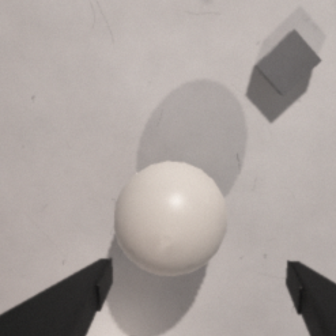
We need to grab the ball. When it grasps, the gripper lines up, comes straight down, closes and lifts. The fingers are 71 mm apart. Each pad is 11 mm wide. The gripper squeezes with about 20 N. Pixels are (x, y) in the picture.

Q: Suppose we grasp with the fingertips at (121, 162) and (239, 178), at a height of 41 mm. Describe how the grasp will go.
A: A finger catches its edge, and pushes it aside.
